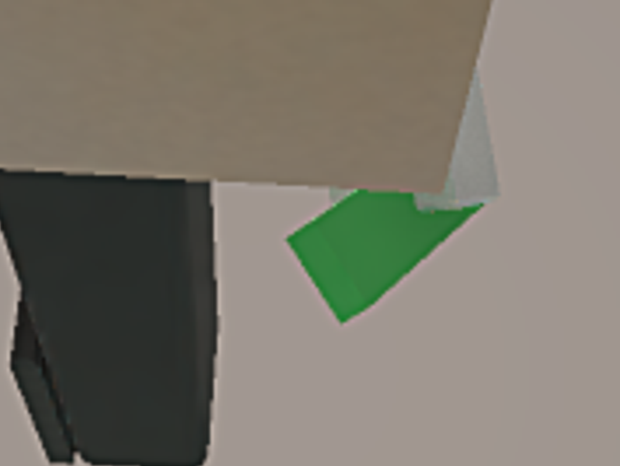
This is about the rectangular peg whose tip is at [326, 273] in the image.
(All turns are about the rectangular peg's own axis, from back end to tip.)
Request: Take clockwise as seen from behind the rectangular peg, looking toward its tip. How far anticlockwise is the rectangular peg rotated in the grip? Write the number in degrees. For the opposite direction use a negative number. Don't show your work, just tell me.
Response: -17

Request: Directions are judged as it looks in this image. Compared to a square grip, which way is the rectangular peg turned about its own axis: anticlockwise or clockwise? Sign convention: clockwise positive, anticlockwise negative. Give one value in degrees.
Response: -17

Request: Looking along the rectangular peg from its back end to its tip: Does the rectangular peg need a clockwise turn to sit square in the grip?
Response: No

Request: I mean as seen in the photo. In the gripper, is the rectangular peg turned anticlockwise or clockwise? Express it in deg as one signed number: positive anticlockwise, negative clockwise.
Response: +17

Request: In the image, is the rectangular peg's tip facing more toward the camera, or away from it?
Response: Toward
